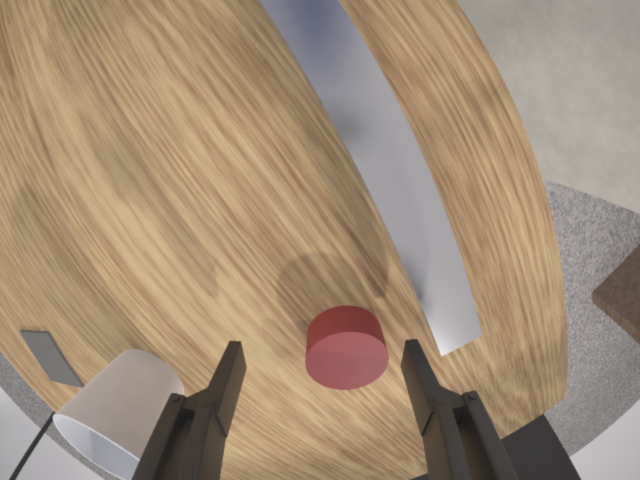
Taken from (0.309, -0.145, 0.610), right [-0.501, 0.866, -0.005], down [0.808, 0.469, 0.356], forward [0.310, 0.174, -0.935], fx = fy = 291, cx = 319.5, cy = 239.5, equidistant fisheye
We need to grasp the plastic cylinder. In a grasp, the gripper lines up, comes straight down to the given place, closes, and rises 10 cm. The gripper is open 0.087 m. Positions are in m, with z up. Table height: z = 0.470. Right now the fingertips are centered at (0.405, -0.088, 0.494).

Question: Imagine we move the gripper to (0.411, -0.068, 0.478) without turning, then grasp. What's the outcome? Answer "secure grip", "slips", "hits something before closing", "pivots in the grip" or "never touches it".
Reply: secure grip

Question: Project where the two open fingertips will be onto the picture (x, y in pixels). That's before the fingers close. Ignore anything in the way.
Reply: (274, 356) and (413, 353)

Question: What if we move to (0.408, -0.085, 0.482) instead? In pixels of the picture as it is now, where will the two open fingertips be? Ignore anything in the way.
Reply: (250, 346) and (397, 345)

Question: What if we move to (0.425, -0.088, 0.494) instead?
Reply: (232, 374) and (381, 376)

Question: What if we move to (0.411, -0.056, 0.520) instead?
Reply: (286, 417) and (446, 407)
